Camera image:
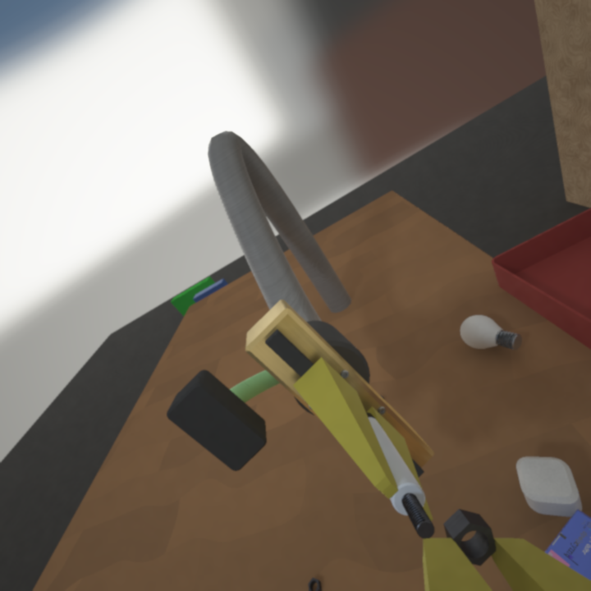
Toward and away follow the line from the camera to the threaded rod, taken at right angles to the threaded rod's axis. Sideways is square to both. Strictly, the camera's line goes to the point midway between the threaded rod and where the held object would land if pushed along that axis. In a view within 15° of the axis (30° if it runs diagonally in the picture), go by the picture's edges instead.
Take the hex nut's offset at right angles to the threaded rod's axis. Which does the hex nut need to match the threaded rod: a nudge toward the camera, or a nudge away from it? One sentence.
It needs a nudge away from the camera.
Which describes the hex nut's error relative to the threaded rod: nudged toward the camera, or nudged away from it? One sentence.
It's nudged toward the camera.
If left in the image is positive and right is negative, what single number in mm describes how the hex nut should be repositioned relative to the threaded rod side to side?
+9.4 mm
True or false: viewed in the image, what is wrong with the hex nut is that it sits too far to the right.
True
